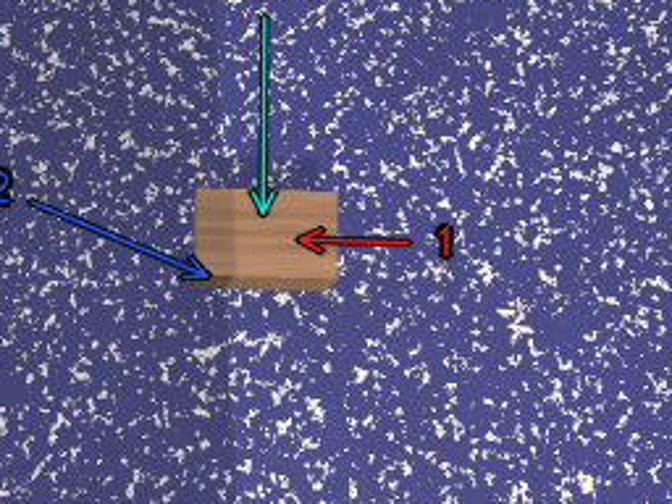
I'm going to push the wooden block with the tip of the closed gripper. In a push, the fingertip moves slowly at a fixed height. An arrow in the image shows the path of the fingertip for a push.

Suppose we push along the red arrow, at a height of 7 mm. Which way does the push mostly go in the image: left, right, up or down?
left

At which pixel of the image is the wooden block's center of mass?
(262, 240)

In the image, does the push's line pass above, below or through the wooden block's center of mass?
Through it

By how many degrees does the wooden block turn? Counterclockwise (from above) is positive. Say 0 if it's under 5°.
0
